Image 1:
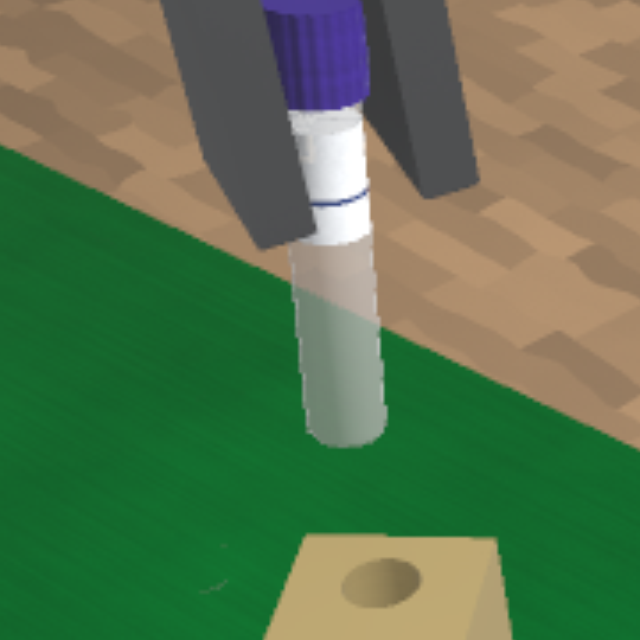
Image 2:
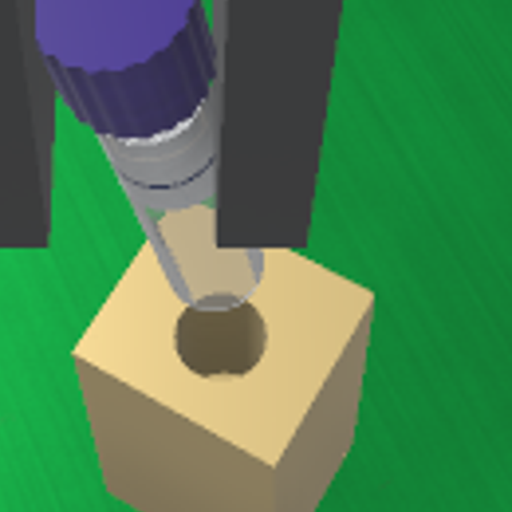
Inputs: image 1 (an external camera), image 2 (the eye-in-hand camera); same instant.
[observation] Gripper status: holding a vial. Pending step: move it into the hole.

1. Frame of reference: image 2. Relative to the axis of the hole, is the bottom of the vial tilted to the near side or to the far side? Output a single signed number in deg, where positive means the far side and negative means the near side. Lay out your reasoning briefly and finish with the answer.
Bottom at (216, 267)
50 mm back along its center line: (132, 54)
If it were straight, that would be at (203, 8)
The difference has a component of 39.7 px to the near side
At about 10.63 px/mm, that's 39.7 / 10.63 = 3.7 mm
Its tail end leans asin(3.7 / 50) = 4° that way, so its bottom points to the far side
Final answer: 4
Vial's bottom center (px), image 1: (347, 430)
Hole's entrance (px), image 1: (381, 583)
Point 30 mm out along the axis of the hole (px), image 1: (345, 407)
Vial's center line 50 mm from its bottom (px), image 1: (315, 75)
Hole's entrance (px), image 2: (220, 336)
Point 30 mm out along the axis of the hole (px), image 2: (215, 226)
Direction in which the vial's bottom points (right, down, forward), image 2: [0.15, 0.43, 0.89]
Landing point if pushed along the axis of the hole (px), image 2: (220, 354)
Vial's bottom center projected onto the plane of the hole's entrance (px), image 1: (376, 574)
